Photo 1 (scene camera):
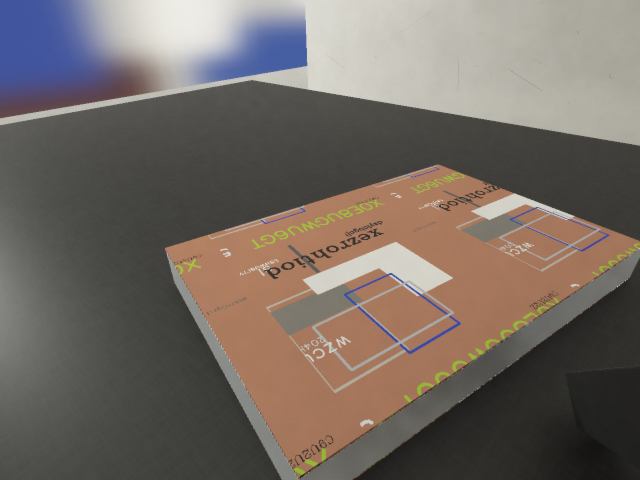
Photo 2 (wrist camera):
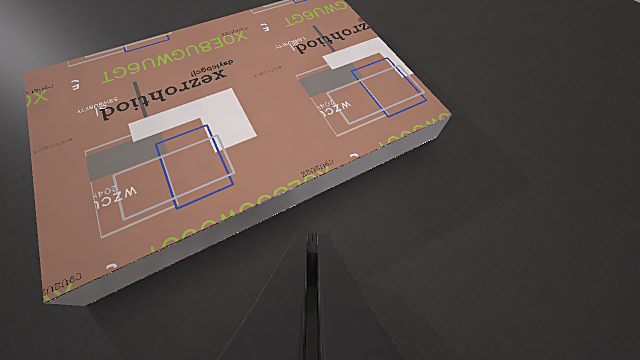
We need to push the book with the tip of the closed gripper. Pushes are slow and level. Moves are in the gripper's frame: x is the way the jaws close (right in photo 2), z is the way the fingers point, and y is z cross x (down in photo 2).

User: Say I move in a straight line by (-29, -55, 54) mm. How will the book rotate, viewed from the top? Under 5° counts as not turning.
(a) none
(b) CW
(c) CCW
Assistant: c

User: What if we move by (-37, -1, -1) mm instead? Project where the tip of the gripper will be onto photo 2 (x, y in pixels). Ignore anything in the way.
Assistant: (232, 247)

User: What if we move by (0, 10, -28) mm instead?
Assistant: (311, 310)

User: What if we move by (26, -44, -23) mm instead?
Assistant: (385, 174)
